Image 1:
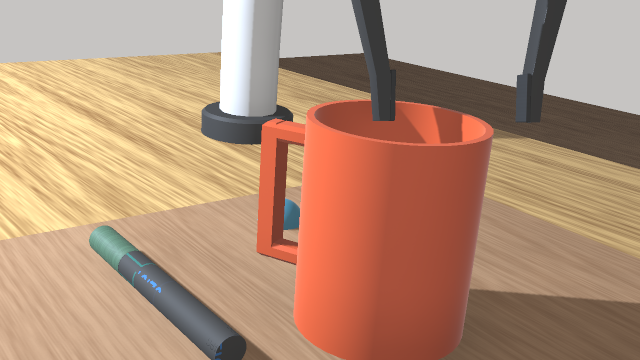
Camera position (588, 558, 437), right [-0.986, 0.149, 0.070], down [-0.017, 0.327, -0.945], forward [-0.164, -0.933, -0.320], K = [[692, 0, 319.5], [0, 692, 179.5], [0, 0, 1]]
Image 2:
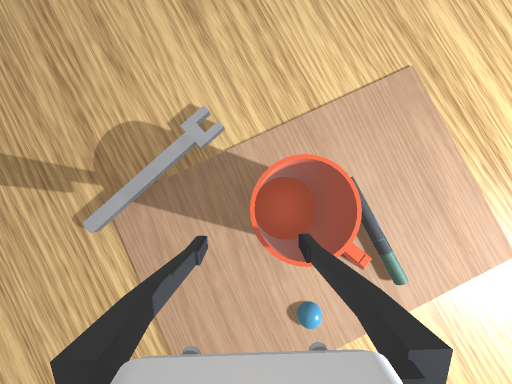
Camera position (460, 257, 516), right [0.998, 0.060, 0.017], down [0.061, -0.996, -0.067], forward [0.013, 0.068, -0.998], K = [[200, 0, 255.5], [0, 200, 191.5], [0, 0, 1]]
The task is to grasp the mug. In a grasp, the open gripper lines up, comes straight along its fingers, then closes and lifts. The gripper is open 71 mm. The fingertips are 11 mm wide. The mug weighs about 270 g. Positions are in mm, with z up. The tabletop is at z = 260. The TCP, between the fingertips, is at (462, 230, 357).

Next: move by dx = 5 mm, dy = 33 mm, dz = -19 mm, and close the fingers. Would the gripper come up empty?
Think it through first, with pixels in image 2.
Open fingertips: (220, 201) and (300, 199)
Their height above the table: 78 mm
Way in: clear.
The fingers overlap it by 28 mm from their tips.
Width at the pads: 5 mm
Once gripped, the pads press on it head-on.
Weight: about 270 g
Center of mass: (295, 211)
The pads can hold that.
Answer: No

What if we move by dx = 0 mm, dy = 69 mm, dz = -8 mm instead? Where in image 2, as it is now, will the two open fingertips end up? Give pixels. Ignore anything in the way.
(216, 157) and (299, 156)

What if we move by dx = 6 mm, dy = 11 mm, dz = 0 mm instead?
(216, 228) and (306, 227)

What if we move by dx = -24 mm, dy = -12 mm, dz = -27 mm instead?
(186, 248) and (264, 246)

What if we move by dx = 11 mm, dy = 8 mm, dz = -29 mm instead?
(226, 228) and (302, 227)

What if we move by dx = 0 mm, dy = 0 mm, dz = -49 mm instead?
(218, 233) and (287, 231)

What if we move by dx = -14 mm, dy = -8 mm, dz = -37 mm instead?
(201, 242) and (275, 240)

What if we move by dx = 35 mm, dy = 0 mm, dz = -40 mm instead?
(252, 236) and (324, 235)

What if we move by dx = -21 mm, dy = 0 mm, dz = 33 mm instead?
(161, 249) and (276, 247)
